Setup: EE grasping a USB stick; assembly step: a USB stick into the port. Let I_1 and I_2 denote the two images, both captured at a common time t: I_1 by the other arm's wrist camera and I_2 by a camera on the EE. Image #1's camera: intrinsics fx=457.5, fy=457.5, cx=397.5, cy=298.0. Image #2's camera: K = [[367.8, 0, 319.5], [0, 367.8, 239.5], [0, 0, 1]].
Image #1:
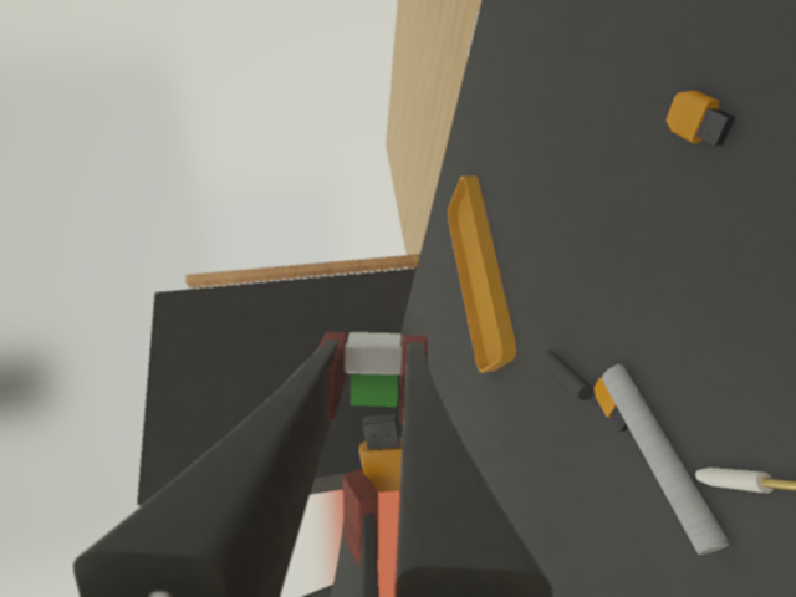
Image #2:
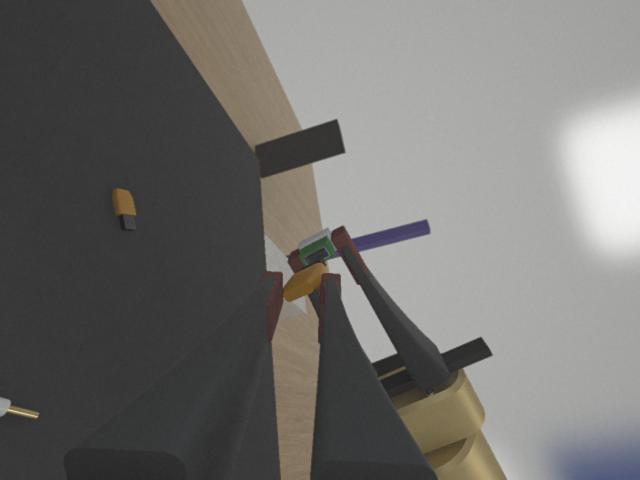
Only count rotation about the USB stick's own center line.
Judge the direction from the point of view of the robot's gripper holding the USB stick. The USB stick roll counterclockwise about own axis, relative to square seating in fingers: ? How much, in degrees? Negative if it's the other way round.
30
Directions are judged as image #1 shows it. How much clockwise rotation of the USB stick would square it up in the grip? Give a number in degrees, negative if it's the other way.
-30
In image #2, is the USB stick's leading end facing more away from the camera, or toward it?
away
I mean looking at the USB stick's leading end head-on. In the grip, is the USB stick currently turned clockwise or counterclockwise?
clockwise
